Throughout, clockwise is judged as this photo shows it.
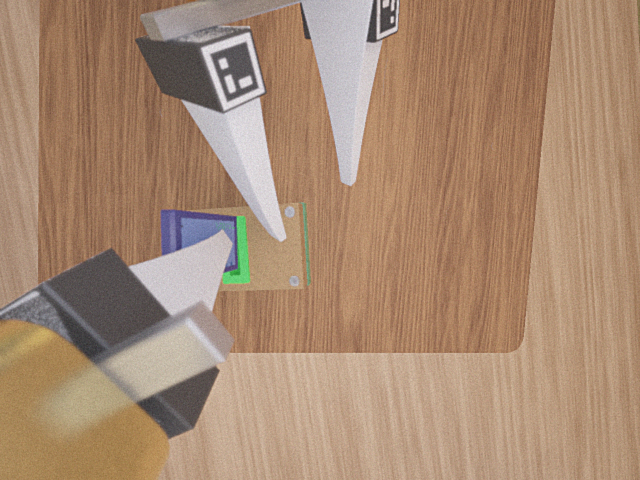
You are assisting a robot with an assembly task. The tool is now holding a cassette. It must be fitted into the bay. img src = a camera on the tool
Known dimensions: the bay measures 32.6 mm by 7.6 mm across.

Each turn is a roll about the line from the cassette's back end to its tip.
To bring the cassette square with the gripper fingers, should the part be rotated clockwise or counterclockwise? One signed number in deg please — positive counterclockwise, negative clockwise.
27
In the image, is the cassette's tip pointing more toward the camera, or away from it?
Away
